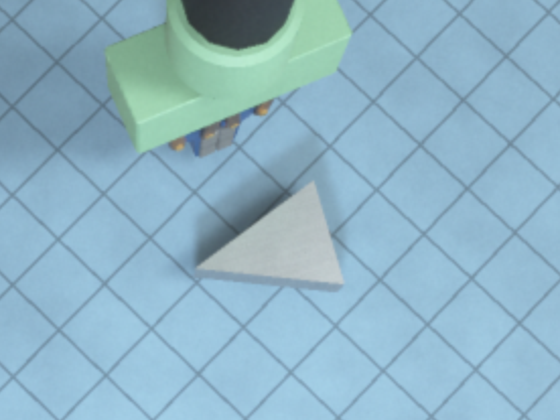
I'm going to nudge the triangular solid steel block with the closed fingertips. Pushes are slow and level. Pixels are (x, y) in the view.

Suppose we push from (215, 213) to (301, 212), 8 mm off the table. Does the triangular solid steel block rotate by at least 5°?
Yes
